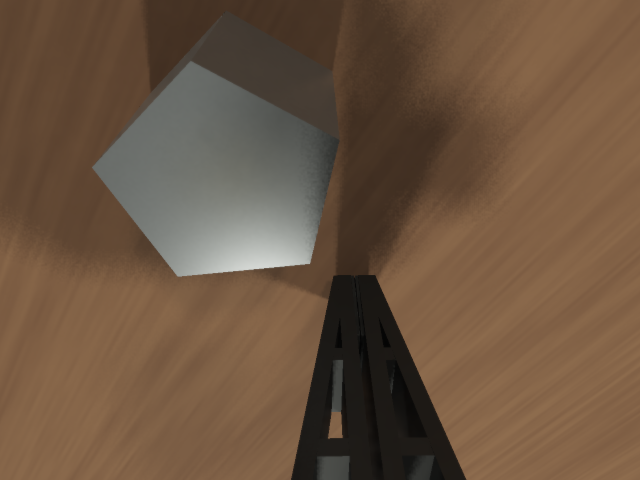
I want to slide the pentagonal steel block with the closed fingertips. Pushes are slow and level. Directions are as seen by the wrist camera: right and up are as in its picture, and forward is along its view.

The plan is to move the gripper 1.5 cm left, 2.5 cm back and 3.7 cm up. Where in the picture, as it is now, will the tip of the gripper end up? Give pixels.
[291, 140]

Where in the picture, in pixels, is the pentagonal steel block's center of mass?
[236, 144]

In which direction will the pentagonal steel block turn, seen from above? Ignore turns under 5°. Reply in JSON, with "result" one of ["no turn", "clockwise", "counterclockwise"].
{"result": "counterclockwise"}

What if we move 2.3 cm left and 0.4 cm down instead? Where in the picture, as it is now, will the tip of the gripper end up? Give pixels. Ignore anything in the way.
[265, 310]
